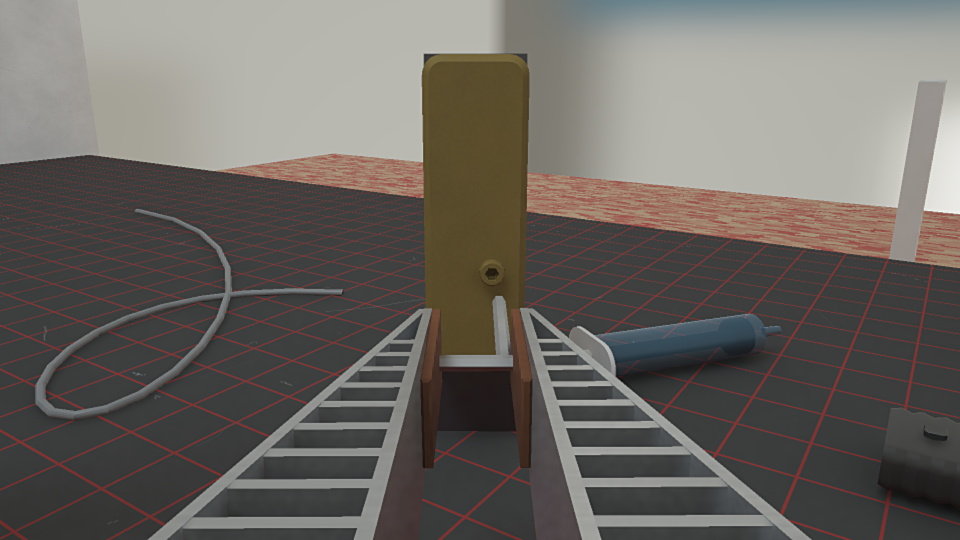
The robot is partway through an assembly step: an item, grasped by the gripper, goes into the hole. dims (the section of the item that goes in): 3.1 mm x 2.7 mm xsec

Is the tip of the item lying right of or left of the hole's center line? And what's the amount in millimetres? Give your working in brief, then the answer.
Tip at [498, 301], hole at [492, 274]
Gap along the axis ≈ 22.0 mm
Pushed straight in, it lands at [496, 274]
Its miss has a component of 4.2 px right
Scale that way ≈ 3.7 px/mm
Offset = 4.2 / 3.7 = 1.1 mm
Answer: 1.1 mm right
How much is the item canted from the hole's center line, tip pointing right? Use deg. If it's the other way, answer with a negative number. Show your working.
Tip at [498, 301]
30 mm back along its center line: [503, 351]
If it were straight, that would be at [503, 349]
The difference has a component of 0.3 px left
At about 4.99 px/mm, that's 0.3 / 4.99 = 0.1 mm
Its tail end leans asin(0.1 / 30) = 0° that way
Answer: 0
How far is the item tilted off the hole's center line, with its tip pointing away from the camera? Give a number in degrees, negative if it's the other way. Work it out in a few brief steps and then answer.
If it were straight, the item would be seen about 19° from end-on
It's seen about 20° from end-on
Its tail end leans 20 - 19 = 1° away from the camera, so its tip points toward the camera
Answer: -1
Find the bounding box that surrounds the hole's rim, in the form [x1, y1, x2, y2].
[485, 268, 498, 280]
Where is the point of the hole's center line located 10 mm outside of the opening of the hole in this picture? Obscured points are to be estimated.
[492, 285]
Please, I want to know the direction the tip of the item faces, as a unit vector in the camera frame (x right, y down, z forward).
[0.00, -0.29, 0.96]
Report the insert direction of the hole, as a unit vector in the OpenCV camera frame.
[0.00, -0.28, 0.96]
